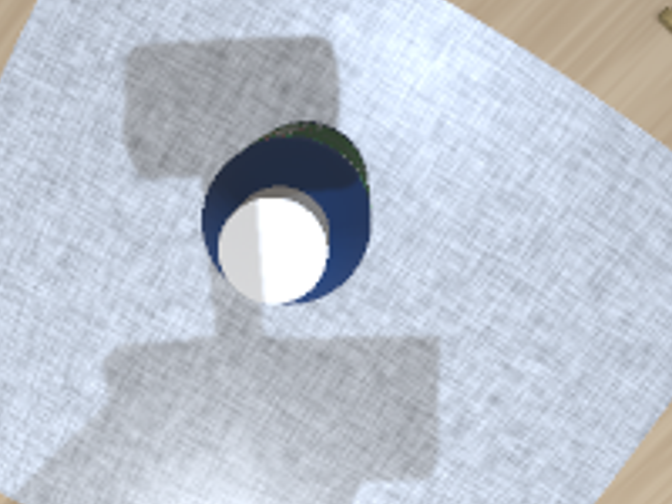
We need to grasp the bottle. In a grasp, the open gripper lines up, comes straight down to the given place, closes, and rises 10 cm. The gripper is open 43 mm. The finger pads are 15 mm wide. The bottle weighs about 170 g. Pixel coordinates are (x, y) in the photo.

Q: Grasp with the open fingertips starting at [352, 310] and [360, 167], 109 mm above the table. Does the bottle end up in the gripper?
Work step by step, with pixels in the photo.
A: Way in: clear.
The fingers overlap it by 32 mm from their tips.
They meet a corner or a slope.
That's too steep for friction to hold.
Answer: No.
